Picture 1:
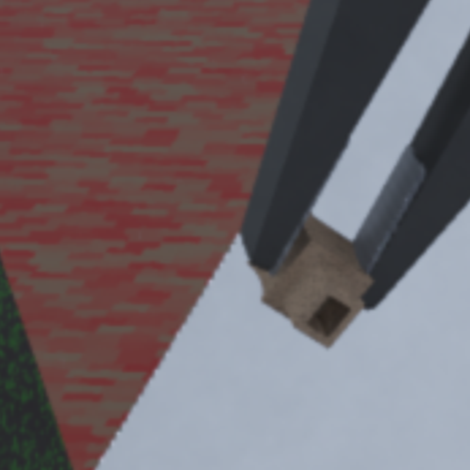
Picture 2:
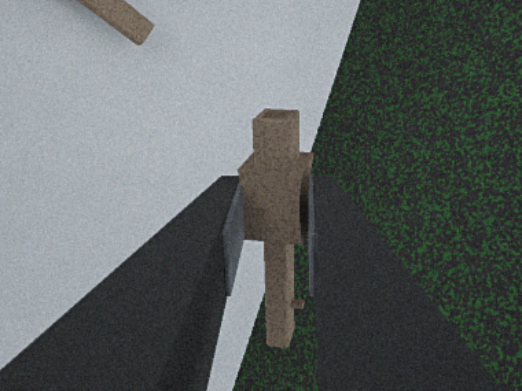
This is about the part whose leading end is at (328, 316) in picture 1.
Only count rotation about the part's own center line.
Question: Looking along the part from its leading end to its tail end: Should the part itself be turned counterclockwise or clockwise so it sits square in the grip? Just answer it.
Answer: counterclockwise

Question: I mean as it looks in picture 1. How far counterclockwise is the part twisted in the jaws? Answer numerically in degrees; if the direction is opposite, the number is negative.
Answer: -11

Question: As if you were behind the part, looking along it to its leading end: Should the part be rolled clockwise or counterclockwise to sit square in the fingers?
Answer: clockwise
